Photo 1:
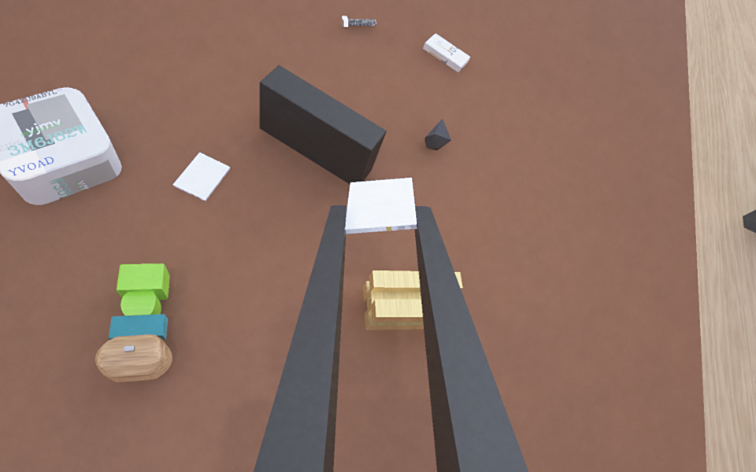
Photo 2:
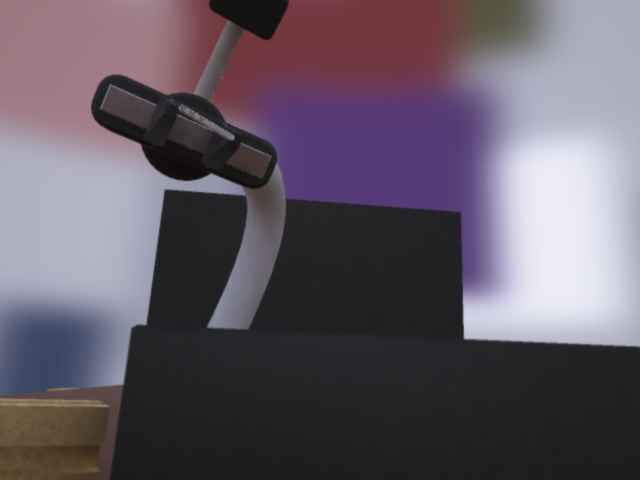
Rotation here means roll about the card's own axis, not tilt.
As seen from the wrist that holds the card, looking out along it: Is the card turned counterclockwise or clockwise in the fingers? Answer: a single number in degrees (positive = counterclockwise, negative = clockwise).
6.8
